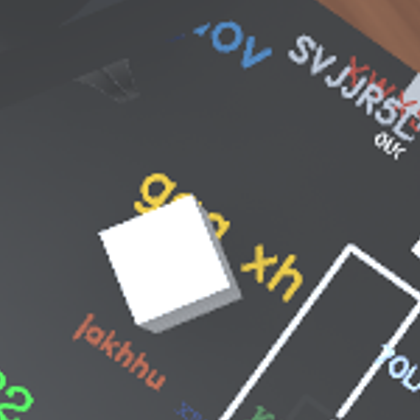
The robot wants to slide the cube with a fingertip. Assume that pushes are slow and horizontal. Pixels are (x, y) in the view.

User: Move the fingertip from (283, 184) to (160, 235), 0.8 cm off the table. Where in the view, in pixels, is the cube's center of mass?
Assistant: (173, 266)

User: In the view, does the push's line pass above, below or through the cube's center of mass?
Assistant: Above it

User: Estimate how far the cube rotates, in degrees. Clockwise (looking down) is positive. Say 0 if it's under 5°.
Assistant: -36
